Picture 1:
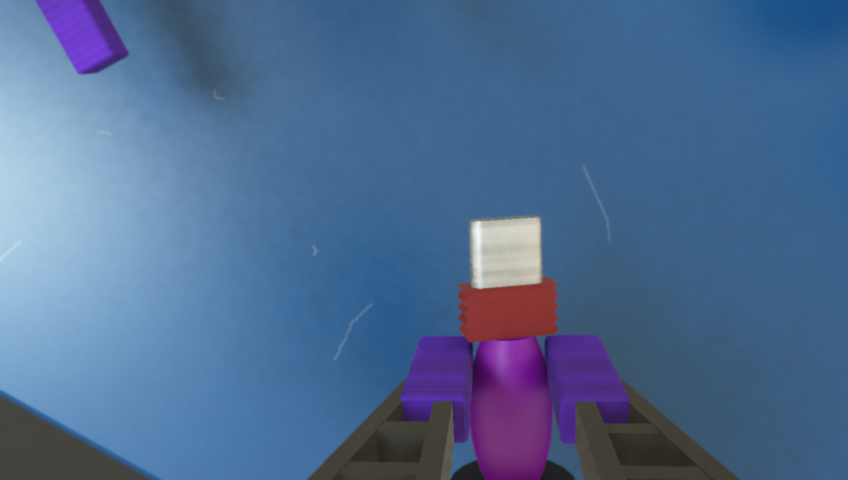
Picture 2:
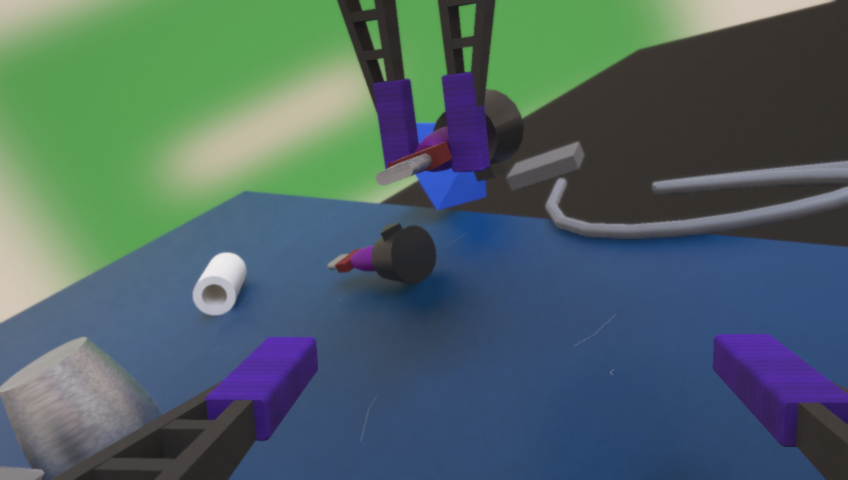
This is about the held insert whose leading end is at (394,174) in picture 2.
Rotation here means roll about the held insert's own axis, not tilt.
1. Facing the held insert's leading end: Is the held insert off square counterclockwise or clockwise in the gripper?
counterclockwise
